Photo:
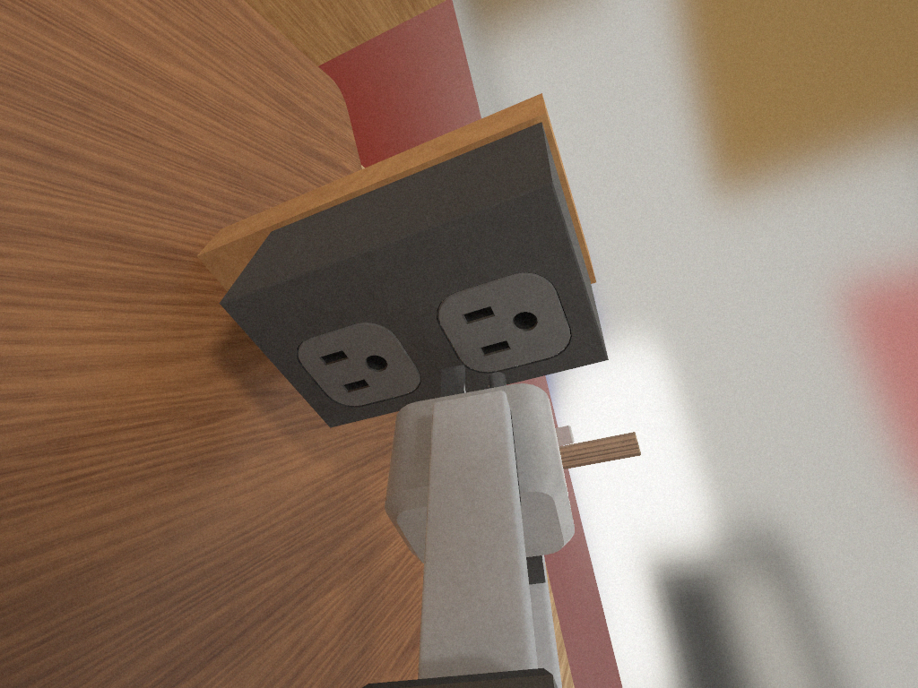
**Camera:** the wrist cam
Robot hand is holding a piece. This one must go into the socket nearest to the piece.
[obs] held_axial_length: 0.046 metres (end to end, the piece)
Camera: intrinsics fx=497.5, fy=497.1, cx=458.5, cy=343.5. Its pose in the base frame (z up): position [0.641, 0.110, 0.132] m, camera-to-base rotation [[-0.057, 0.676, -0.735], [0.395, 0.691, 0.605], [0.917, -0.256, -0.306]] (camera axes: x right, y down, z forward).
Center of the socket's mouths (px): (504, 327)
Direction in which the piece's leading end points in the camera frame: [0.00, -0.64, 0.77]
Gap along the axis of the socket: 6.8 mm
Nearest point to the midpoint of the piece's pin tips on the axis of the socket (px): (504, 343)
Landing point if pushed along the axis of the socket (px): (477, 364)

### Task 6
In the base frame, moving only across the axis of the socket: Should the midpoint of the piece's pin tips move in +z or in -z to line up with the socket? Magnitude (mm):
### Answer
+z, 12.1 mm

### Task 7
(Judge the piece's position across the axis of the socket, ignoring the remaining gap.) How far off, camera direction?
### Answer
14.2 mm too far from the camera.

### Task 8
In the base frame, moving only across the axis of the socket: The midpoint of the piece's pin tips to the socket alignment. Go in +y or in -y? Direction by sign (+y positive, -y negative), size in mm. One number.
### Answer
-10.4

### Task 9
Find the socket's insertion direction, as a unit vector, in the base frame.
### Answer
[-1.00, 0.03, 0.00]

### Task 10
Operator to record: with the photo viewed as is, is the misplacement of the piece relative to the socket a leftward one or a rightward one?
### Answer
Leftward

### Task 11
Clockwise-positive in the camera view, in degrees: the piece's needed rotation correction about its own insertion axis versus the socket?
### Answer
-8.7°

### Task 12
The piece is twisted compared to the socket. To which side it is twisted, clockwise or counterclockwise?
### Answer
Clockwise

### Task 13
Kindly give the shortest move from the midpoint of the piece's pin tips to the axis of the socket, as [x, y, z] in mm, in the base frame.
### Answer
[-0.3, -10.4, 12.1]
